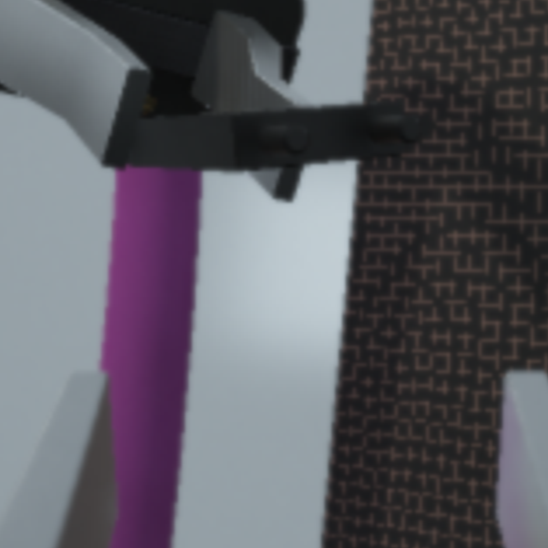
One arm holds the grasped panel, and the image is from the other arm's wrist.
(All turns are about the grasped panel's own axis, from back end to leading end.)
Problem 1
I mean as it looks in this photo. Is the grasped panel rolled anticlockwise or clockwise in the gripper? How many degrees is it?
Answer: anticlockwise, 16°

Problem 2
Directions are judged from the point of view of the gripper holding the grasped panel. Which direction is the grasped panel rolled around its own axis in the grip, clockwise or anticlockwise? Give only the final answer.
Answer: clockwise

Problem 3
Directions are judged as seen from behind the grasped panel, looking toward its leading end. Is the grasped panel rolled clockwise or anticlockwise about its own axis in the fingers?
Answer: clockwise
